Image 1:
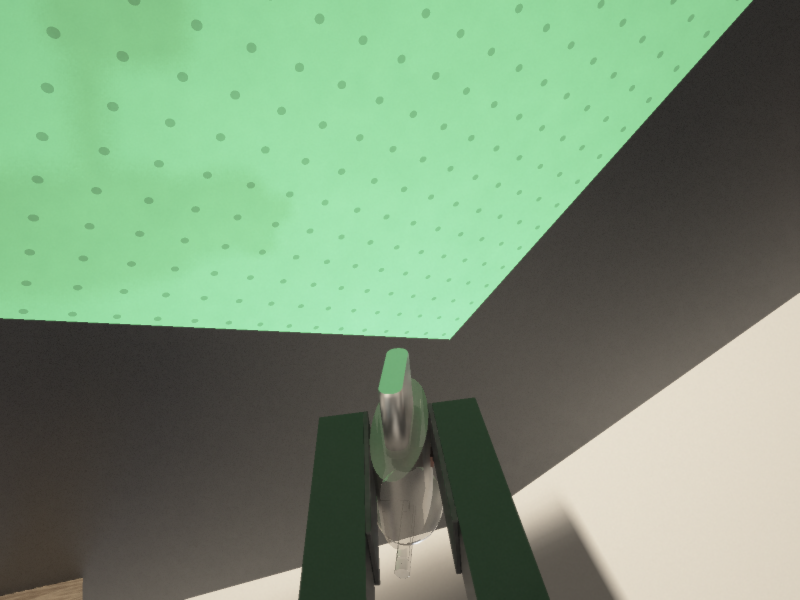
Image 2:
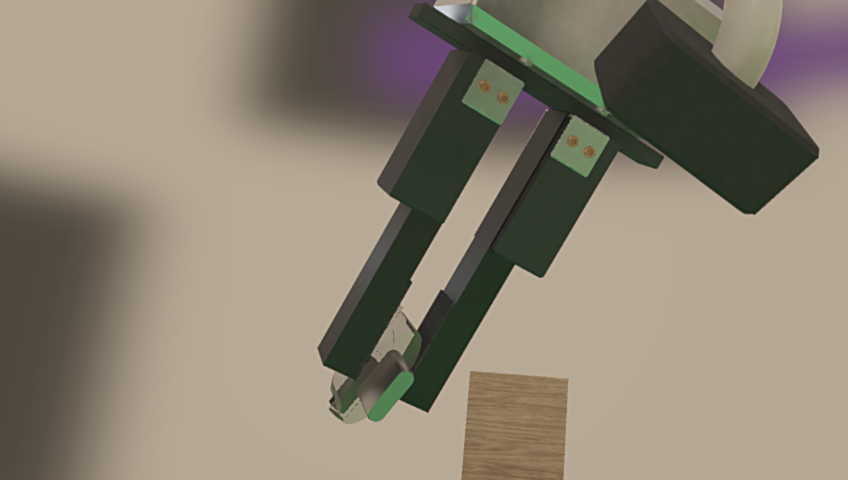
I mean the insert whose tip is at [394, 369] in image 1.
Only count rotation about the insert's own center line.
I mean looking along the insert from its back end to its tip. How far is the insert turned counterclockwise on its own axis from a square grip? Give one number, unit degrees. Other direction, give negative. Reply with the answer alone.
+11
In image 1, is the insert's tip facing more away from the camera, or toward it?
Toward
